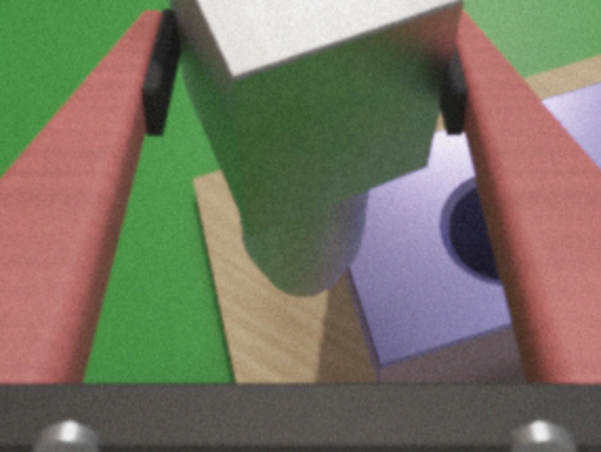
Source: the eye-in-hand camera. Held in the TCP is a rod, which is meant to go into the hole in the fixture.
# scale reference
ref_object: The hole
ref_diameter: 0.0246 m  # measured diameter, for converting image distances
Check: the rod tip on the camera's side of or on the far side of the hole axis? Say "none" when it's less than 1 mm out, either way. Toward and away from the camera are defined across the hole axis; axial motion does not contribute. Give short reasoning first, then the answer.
Leading end at (302, 258), hole at (502, 226)
Gap along the axis ≈ 16.6 mm
Pushed straight in, it lands at (313, 289)
Its miss has a component of 48.5 px towards the camera
Scale that way ≈ 4.16 px/mm
Offset = 48.5 / 4.16 = 11.7 mm
Answer: camera's side
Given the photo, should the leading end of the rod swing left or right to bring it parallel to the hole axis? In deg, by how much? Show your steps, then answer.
Leading end at (302, 258)
50 mm back along its center line: (302, 127)
If it were straight, that would be at (260, 131)
The difference has a component of 41.6 px right
At about 6.07 px/mm, that's 41.6 / 6.07 = 6.9 mm
Its rear end leans asin(6.9 / 50) = 8° that way, so its leading end points left
Answer: 8 degrees right
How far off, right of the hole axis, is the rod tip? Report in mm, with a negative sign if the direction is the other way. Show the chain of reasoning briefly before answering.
Leading end at (302, 258), hole at (502, 226)
Gap along the axis ≈ 16.6 mm
Pushed straight in, it lands at (313, 289)
Its miss has a component of 195.3 px left
Scale that way ≈ 4.45 px/mm
Offset = 195.3 / 4.45 = 43.9 mm
Answer: -43.9
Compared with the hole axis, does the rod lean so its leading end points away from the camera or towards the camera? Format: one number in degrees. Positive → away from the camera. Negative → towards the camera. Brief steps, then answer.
Leading end at (302, 258)
50 mm back along its center line: (302, 127)
If it were straight, that would be at (260, 131)
The difference has a component of 1.1 px away from the camera
At about 5.17 px/mm, that's 1.1 / 5.17 = 0.2 mm
Its rear end leans asin(0.2 / 50) = 0° that way
Answer: 0
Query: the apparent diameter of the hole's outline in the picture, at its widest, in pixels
111
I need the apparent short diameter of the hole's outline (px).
97
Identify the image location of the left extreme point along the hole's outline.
(448, 230)
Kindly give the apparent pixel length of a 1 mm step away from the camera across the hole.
4.1
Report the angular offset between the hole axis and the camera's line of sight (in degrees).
26
